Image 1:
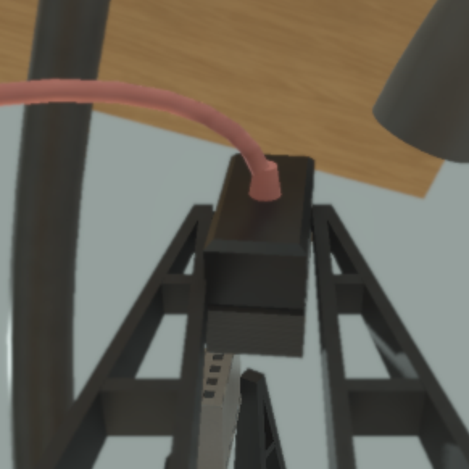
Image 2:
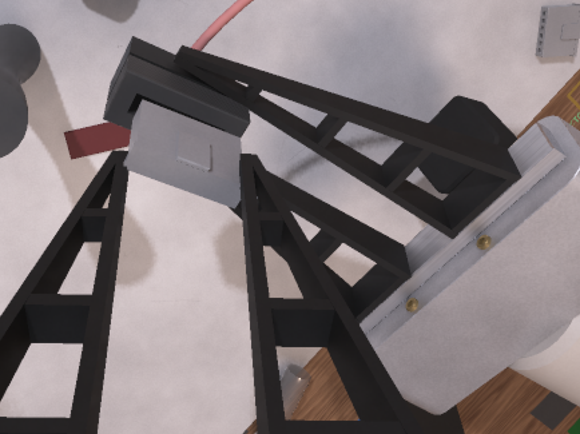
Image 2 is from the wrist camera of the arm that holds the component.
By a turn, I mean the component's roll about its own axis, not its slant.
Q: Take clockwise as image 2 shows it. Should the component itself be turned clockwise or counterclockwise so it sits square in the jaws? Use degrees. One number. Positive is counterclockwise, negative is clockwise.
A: 23

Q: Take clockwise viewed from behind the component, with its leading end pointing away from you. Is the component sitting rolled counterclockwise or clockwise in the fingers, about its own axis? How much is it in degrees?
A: 23° clockwise
